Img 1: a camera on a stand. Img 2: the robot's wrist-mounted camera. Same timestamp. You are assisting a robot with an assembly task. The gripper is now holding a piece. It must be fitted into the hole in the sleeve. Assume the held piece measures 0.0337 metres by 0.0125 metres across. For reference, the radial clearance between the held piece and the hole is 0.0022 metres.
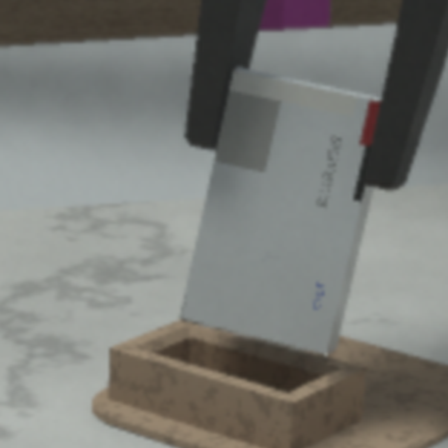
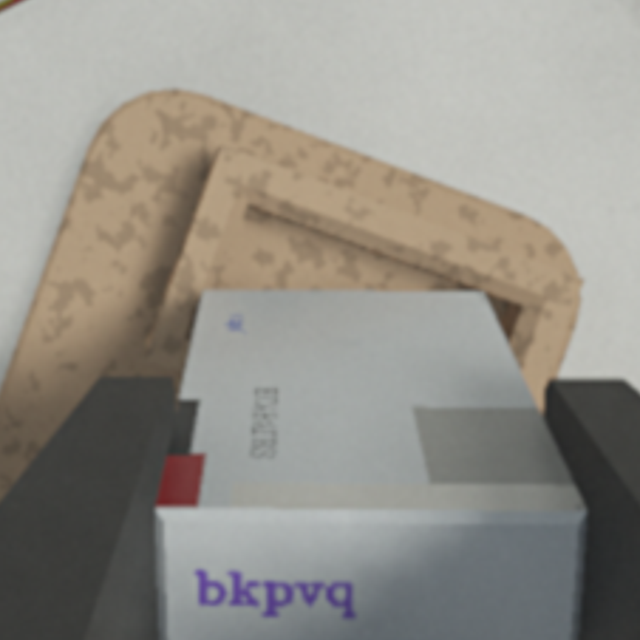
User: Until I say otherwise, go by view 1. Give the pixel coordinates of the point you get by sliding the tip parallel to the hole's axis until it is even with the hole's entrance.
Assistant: (256, 357)

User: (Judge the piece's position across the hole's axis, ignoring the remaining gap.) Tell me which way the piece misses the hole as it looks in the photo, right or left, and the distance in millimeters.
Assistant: Right, 4 millimeters

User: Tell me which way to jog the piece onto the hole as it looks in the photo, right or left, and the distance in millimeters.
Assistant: Left, 4 millimeters

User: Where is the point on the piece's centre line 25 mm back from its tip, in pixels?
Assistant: (282, 227)

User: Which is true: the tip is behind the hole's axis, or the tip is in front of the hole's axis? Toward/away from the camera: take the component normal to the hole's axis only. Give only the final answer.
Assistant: Behind

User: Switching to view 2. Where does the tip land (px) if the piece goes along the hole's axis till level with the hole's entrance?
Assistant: (335, 333)

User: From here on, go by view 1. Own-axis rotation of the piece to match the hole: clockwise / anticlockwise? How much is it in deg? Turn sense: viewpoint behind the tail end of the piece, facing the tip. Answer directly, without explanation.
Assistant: Clockwise, 21°

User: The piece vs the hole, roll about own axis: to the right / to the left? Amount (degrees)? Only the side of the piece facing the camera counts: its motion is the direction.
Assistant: Right, 21°

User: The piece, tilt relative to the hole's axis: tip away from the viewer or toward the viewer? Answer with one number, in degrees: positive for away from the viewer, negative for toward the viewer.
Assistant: -12

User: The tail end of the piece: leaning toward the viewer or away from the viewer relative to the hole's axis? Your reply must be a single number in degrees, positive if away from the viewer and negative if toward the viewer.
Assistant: 12

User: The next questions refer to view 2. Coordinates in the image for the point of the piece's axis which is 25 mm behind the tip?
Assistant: (350, 420)

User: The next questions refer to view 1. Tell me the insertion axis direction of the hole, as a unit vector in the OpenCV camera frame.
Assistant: [-0.01, 0.95, 0.32]

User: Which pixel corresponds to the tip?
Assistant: (257, 336)

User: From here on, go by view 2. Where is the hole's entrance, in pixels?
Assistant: (367, 318)

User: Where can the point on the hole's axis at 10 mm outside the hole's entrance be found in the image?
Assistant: (382, 325)

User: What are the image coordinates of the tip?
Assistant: (341, 337)

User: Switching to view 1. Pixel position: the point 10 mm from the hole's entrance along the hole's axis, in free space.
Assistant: (238, 315)

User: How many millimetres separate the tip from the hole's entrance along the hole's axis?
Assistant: 5 mm

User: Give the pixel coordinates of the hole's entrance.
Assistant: (236, 357)

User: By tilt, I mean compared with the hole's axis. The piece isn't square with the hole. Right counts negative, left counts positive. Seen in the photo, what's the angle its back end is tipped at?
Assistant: -10°

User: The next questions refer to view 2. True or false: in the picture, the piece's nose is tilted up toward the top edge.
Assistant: True

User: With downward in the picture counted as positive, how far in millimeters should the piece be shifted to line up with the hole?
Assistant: -2 mm

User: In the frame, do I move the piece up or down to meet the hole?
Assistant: up

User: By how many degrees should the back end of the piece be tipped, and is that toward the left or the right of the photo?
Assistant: 7°, toward the right.

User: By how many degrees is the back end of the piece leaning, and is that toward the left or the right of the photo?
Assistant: 7°, toward the left.
